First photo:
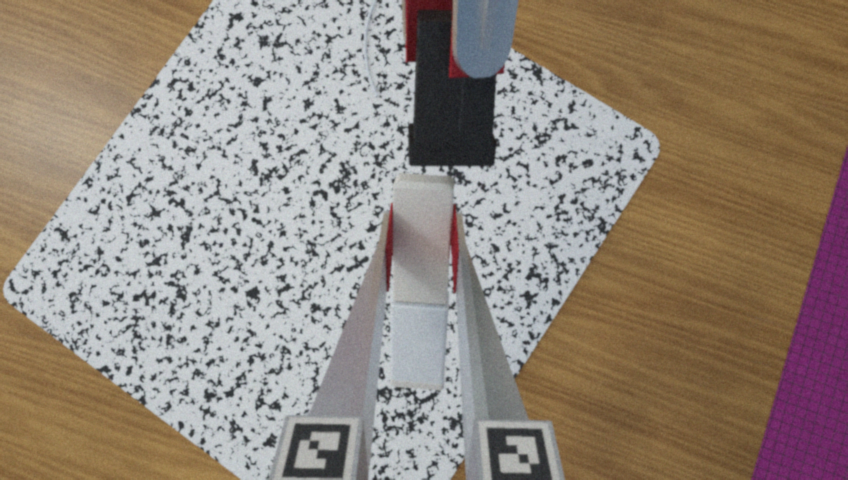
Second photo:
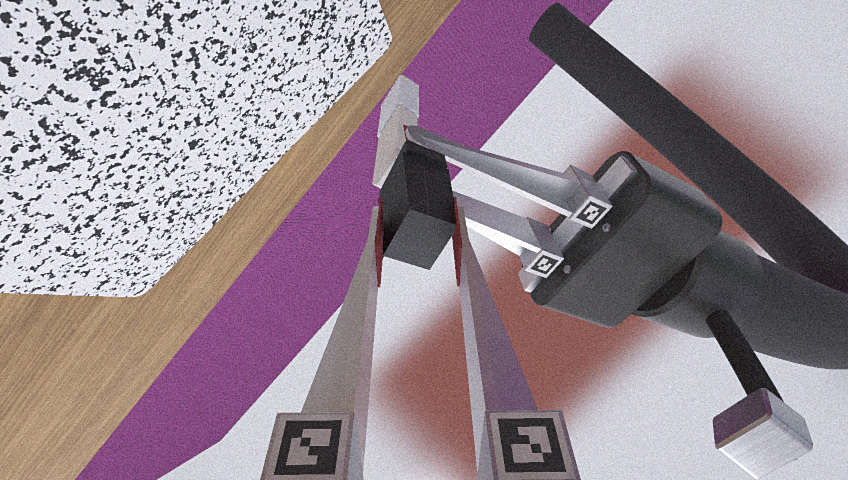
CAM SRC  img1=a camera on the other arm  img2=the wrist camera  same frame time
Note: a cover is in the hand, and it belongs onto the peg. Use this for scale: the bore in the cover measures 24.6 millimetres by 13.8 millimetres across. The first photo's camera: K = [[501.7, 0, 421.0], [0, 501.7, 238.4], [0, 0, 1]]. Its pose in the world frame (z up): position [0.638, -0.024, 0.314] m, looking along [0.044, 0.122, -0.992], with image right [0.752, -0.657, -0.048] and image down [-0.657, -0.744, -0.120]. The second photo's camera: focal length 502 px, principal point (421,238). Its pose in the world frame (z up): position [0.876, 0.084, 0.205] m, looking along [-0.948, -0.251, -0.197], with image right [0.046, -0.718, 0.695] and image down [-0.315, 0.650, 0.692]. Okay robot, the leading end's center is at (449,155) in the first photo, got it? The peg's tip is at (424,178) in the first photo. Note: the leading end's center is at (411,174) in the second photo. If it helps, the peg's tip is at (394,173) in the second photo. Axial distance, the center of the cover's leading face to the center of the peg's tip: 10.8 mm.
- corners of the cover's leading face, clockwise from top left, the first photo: (407,144), (487,144), (495,166), (408,166)
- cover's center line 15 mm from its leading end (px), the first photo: (451,114)
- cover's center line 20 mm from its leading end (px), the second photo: (414,200)
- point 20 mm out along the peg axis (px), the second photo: (393,196)
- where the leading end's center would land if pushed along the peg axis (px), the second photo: (411,163)
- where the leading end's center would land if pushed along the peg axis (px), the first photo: (448,183)
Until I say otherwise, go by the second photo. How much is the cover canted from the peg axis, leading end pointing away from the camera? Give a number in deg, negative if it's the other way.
-3
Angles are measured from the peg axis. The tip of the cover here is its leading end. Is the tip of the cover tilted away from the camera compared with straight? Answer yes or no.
no
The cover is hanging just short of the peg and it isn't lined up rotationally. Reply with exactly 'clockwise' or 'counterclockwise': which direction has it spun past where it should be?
counterclockwise
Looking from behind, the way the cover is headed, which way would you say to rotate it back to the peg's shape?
Clockwise.
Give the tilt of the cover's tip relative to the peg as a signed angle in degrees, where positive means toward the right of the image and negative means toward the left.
-5°
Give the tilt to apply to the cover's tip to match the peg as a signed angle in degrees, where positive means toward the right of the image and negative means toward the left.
+5°
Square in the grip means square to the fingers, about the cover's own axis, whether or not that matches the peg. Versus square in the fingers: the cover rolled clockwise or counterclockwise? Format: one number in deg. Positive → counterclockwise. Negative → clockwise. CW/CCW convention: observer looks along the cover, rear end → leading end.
-26
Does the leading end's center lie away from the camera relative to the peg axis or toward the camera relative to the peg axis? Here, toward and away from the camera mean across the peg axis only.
toward
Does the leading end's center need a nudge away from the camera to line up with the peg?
yes
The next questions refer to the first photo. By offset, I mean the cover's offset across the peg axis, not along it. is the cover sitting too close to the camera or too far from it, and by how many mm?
too close to the camera, 4.0 mm
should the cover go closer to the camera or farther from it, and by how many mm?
farther from the camera, 4.0 mm
